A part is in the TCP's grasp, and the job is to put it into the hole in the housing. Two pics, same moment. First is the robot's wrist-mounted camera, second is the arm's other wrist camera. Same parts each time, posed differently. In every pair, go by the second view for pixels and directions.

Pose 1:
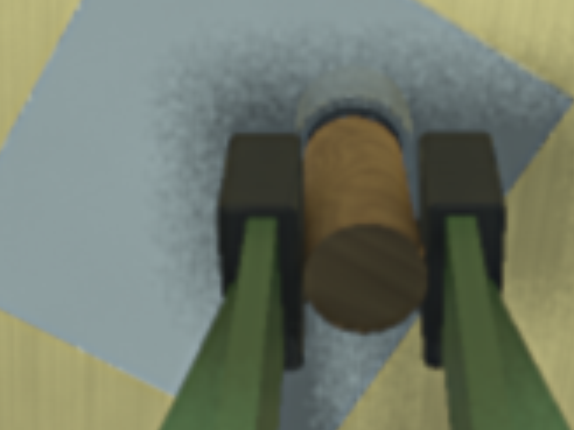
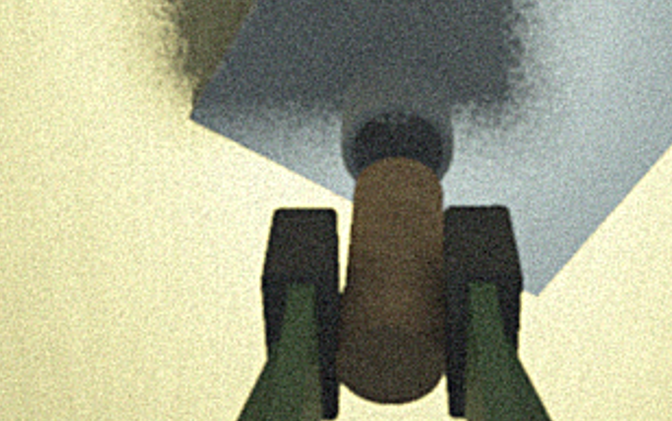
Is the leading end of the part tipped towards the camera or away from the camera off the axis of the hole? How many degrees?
towards, 1°

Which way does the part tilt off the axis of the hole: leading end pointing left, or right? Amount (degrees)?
right, 2°
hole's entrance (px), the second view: (397, 152)

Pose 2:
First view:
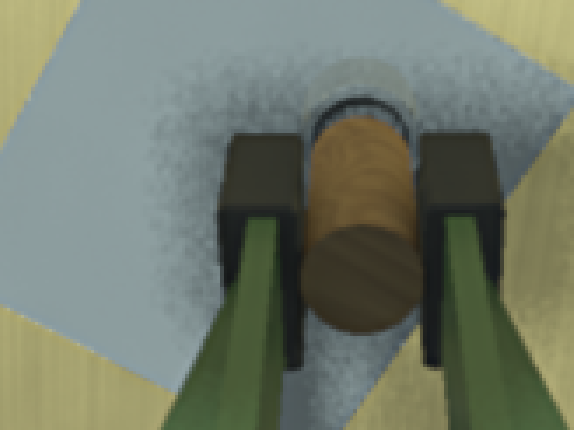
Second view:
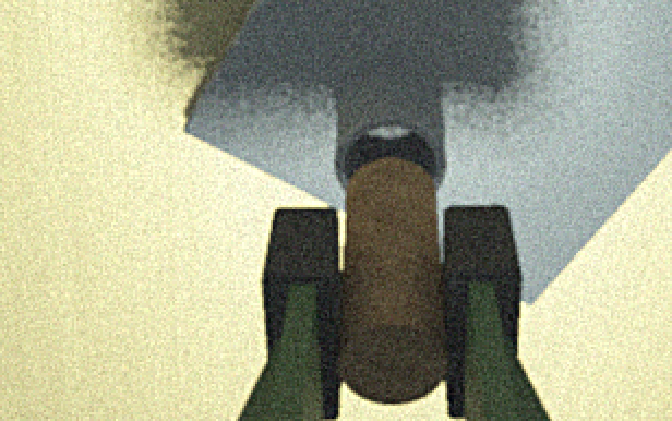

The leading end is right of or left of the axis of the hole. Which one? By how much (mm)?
0 mm

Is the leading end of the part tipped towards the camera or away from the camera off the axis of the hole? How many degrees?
0°

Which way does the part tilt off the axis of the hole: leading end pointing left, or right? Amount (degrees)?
0°
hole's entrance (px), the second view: (390, 167)

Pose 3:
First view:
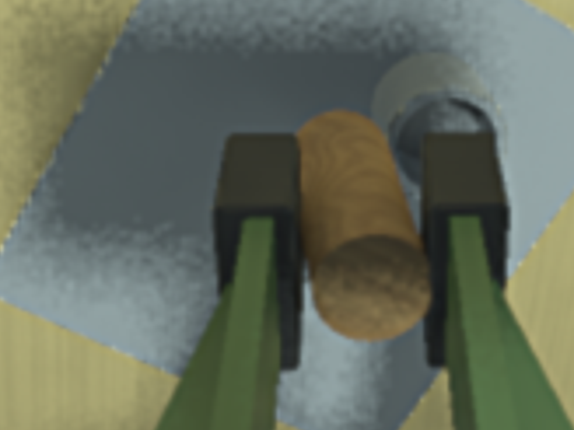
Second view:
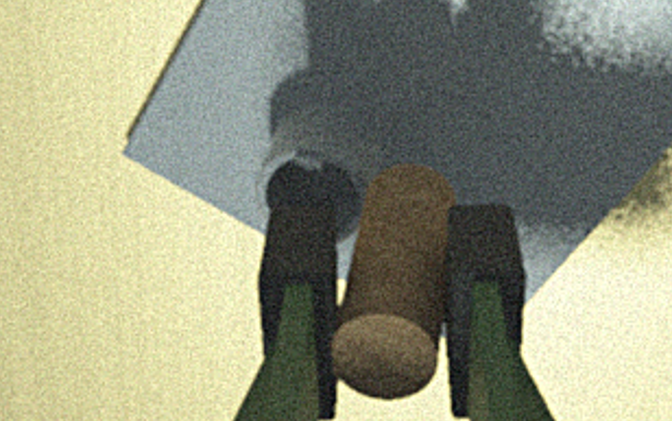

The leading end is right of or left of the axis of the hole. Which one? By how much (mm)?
right, 15 mm

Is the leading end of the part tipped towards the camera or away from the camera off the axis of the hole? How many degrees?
0°

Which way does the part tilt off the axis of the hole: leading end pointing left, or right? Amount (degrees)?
0°
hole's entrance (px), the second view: (312, 199)

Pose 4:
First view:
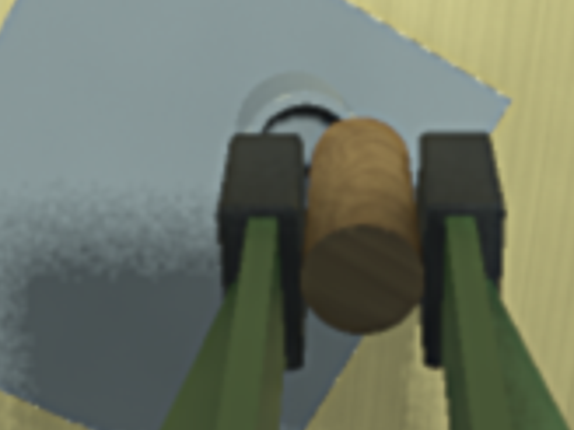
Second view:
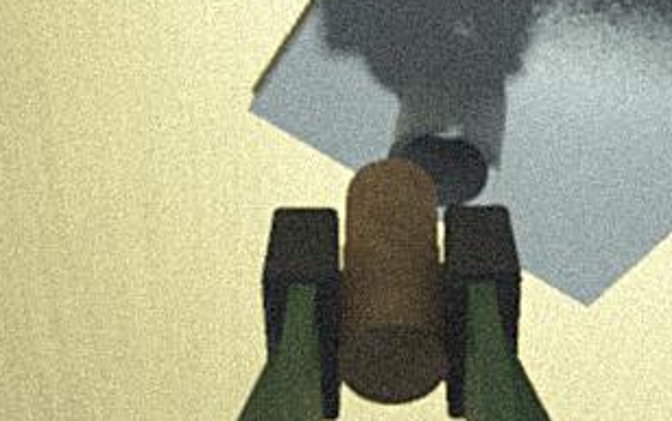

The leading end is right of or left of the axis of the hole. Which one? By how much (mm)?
left, 7 mm

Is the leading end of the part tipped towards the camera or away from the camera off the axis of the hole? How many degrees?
away, 6°

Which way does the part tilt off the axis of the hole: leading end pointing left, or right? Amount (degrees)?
left, 8°
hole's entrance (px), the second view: (442, 171)
